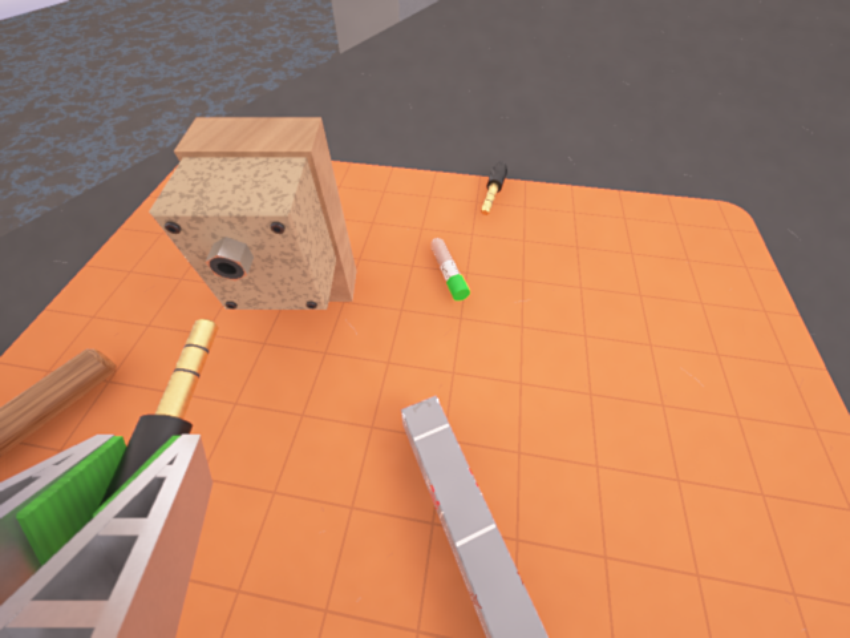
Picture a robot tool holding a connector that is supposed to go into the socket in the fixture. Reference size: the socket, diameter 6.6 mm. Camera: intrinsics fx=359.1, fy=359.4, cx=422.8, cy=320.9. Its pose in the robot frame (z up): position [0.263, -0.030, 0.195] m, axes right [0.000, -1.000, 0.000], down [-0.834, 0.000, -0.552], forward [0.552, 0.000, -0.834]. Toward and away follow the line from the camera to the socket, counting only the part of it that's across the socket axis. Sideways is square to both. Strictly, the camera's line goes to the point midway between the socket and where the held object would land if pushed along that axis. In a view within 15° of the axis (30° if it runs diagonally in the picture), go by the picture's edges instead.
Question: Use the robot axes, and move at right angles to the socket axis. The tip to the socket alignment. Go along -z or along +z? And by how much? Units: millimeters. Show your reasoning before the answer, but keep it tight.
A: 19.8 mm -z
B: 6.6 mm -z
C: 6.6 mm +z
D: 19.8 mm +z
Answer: Move right ≈ -0.7 mm, along [0.00, -0.81, -0.59]
Move farther from the camera ≈ 8.6 mm, along [0.00, 0.59, -0.81]
z: -0.7 × -0.59 + 8.6 × -0.81 = -6.6 mm
Answer: B
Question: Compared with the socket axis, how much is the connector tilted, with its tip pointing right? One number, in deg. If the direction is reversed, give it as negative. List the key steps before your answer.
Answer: Tip at [207, 323]
30 mm back along its center line: [167, 422]
If it were straight, that would be at [168, 422]
The difference has a component of 1.5 px left
At about 4.64 px/mm, that's 1.5 / 4.64 = 0.3 mm
Its rear end leans asin(0.3 / 30) = 1° that way, so its tip points right
Answer: 1
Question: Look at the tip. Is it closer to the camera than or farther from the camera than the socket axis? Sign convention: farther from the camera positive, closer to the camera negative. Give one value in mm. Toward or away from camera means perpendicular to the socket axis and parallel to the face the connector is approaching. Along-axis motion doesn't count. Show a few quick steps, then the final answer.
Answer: Tip at [207, 323], socket at [226, 268]
Gap along the axis ≈ 27.5 mm
Pushed straight in, it lands at [234, 255]
Its miss has a component of 14.8 px closer to the camera
Scale that way ≈ 1.72 px/mm
Offset = 14.8 / 1.72 = 8.6 mm
Answer: -8.6
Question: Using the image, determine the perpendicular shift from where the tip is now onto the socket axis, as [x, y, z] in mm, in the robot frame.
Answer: [0.0, 5.6, -6.6]
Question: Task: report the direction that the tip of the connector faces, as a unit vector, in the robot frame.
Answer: [1.00, -0.01, -0.01]
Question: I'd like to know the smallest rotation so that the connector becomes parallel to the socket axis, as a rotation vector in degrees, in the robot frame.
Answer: [0, 0, 0]
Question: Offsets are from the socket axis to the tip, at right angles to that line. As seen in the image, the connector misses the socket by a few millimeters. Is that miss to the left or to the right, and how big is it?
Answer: To the right, 0.7 mm
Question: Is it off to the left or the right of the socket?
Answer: right
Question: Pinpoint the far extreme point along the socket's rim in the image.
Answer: [224, 273]
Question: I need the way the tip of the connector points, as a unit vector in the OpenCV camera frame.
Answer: [0.01, -0.83, 0.56]
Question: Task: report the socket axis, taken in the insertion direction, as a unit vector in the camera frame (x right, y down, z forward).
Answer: [0.00, -0.83, 0.55]
